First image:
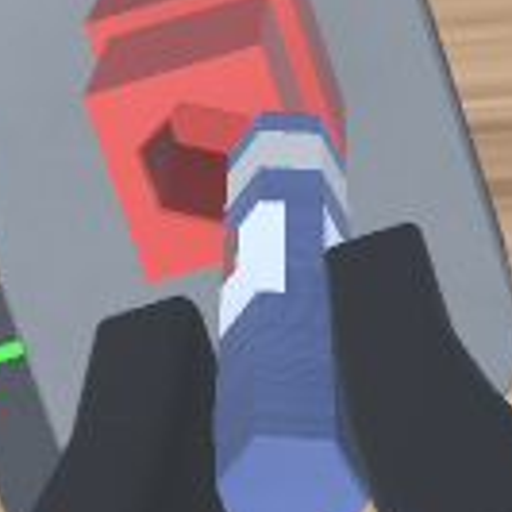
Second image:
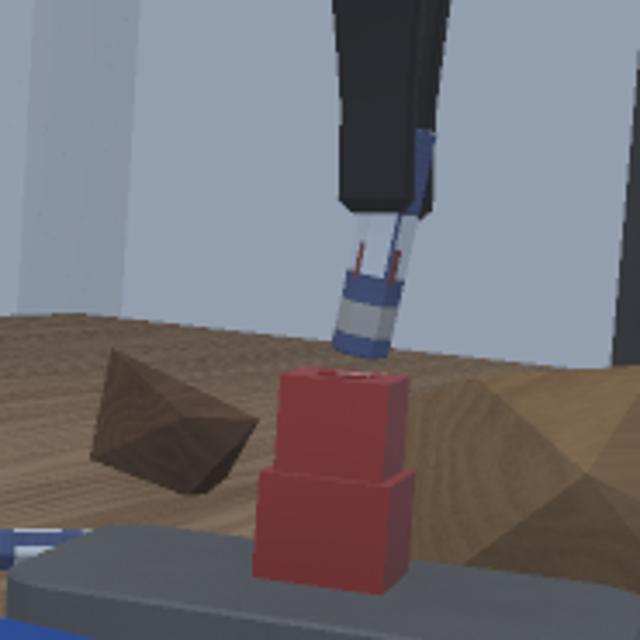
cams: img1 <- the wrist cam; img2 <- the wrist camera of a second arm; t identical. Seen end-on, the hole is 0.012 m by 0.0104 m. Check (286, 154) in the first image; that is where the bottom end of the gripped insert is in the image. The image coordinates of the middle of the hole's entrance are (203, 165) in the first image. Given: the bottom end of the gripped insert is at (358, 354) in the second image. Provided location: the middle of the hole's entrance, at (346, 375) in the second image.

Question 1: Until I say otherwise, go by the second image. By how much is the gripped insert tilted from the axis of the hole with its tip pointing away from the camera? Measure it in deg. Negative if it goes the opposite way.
3
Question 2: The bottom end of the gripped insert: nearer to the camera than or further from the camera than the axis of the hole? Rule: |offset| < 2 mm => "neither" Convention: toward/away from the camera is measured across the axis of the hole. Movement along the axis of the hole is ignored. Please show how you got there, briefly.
The second image: tip at (358, 354), hole at (346, 375)
The first image: tip at (286, 154), hole at (203, 165)
Let g be the gap along the axis, d the offset away from the second image's camera, and s the offset to the right in the second image
s ≈ 1.9 mm
In the second image it looks 3.9 mm out along the axis: 1.0 g + 0.1 d = 3.9
In the first image it looks 7.2 mm across the axis (right is positive): 0.75 d + 0.66 s = 7.2
Solving: g = 3.1 mm, d = 7.9 mm
Answer: Further
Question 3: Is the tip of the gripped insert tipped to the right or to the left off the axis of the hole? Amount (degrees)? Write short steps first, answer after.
Tip at (358, 354)
20 mm back along its center line: (382, 244)
If it were straight, that would be at (367, 241)
The difference has a component of 15.7 px to the right
At about 5.67 px/mm, that's 15.7 / 5.67 = 2.8 mm
Its rear end leans asin(2.8 / 20) = 8° that way, so its tip points to the left
Answer: 8° left
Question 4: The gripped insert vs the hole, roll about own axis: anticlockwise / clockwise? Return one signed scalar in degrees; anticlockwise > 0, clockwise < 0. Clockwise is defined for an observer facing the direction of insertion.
8
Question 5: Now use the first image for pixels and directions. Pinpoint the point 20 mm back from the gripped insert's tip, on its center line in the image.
(288, 293)
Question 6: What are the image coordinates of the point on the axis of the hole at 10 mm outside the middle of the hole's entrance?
(194, 213)
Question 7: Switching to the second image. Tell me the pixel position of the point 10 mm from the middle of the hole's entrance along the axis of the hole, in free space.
(350, 317)
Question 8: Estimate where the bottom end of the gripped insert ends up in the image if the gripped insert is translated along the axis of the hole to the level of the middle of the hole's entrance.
(357, 371)
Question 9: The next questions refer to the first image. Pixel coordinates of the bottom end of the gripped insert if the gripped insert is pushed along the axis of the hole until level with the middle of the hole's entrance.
(287, 140)
